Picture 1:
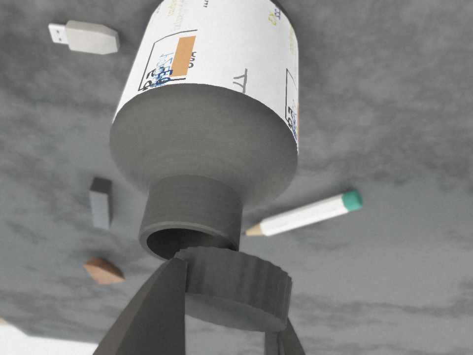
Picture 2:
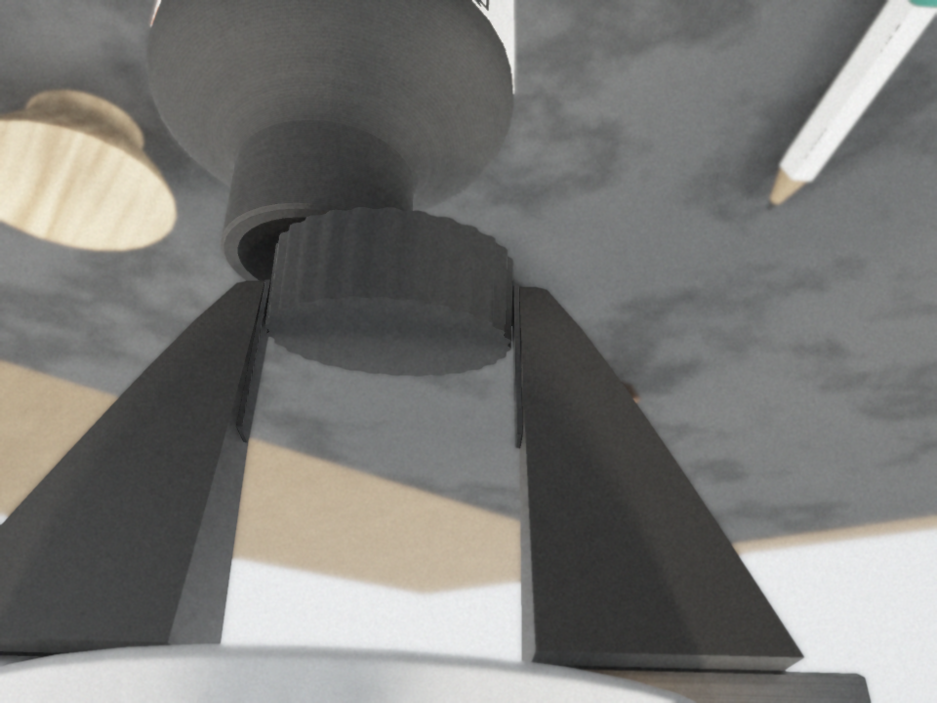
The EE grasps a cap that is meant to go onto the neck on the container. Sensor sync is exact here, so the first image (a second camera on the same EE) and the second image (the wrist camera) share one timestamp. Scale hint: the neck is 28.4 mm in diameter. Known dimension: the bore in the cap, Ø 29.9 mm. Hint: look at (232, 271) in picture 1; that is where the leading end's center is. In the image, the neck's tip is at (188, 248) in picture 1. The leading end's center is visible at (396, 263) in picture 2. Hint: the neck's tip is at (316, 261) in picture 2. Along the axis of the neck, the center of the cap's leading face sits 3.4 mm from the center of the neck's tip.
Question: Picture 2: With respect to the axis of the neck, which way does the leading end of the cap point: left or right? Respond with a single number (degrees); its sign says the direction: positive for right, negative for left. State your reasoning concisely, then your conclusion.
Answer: Leading end at (396, 263)
10 mm back along its center line: (390, 329)
If it were straight, that would be at (391, 325)
The difference has a component of 0.5 px left
At about 7.2 px/mm, that's 0.5 / 7.2 = 0.1 mm
Its rear end leans asin(0.1 / 10) = 1° that way, so its leading end points right
Answer: +1
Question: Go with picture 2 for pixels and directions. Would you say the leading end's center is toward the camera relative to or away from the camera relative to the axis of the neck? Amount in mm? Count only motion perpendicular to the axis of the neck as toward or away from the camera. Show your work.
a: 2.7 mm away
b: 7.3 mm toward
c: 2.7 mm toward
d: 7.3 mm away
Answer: Picture 2: leading end at (396, 263), neck at (316, 261)
Picture 1: leading end at (232, 271), neck at (188, 248)
Let g be the gap along the axis, d the offset away from picture 2's camera, and s the offset to the right in picture 2
s ≈ 11.7 mm
In picture 2 it looks -1.3 mm out along the axis: 0.85 g + 0.52 d - 0.03 s = -1.3
In picture 1 it looks 13.4 mm across the axis (right is positive): -0.71 d + 0.7 s = 13.4
Solving: g = 3.4 mm, d = -7.3 mm
Answer: b
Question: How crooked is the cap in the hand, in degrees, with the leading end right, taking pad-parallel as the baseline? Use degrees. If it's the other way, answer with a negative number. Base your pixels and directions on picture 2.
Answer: +2
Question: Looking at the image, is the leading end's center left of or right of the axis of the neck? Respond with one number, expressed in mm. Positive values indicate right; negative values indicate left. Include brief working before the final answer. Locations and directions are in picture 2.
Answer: Leading end at (396, 263), neck at (316, 261)
Gap along the axis ≈ 3.4 mm
Pushed straight on, it lands at (397, 244)
Its miss has a component of 79.2 px right
Scale that way ≈ 6.78 px/mm
Offset = 79.2 / 6.78 = 11.7 mm
Answer: +11.7
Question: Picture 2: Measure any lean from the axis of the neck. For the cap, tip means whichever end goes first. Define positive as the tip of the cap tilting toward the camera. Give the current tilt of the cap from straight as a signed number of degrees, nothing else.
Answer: 8
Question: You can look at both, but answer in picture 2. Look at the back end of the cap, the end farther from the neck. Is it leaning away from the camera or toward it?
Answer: Away
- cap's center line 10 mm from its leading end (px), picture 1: (224, 306)
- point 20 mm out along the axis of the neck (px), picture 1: (175, 321)
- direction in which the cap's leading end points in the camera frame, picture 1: [0.21, -0.83, 0.51]
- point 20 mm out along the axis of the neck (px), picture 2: (301, 382)
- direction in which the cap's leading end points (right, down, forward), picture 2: [0.05, -0.95, 0.32]
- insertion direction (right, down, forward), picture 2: [0.02, -0.90, 0.44]
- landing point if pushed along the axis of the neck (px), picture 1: (233, 260)
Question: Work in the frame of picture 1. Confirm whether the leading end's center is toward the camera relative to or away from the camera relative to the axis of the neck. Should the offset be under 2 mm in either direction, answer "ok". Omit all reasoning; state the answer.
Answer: away
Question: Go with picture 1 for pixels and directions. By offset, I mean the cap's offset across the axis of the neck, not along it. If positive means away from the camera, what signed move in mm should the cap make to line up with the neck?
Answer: -4.0 mm
